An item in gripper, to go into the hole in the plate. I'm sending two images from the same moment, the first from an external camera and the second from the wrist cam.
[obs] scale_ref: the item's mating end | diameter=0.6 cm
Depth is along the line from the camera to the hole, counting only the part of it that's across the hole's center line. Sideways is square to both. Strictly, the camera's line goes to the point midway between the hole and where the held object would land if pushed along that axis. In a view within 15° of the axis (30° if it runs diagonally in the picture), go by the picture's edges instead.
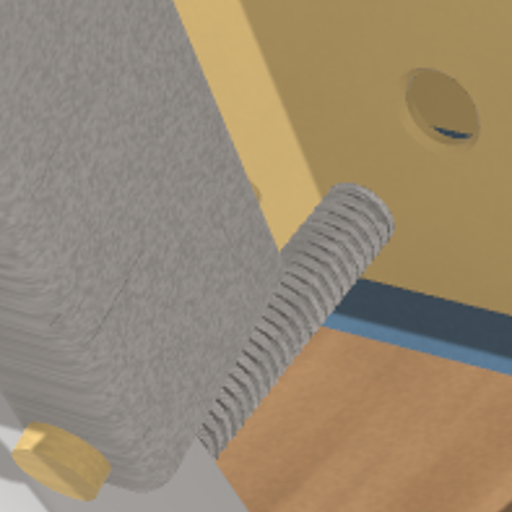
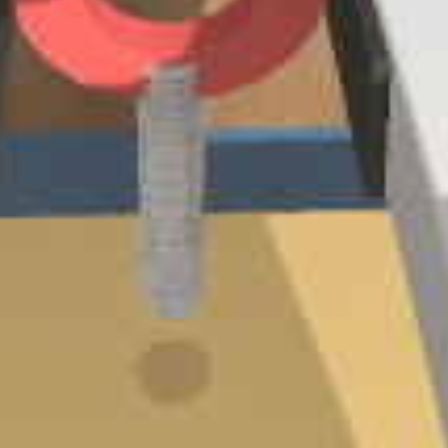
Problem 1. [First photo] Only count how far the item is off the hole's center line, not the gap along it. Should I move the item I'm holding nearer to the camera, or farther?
I should move it nearer.
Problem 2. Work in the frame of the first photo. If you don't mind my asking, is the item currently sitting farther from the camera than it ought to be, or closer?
farther
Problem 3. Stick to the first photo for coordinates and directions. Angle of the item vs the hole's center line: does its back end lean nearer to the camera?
No
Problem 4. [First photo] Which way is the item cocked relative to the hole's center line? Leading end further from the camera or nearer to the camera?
Nearer
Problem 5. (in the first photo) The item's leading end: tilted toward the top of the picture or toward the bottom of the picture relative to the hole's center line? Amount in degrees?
7° up
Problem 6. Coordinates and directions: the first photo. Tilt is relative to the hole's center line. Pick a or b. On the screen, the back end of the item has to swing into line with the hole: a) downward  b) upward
b
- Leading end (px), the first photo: [362, 210]
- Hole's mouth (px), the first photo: [437, 112]
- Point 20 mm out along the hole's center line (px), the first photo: [294, 243]
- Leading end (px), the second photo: [172, 295]
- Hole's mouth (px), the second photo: [172, 367]
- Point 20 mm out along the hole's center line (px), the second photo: [170, 276]
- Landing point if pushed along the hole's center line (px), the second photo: [173, 344]
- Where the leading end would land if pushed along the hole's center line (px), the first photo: [438, 139]
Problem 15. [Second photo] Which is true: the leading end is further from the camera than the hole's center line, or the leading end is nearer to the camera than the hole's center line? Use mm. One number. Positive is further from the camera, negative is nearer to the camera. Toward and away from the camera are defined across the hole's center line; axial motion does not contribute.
2.5
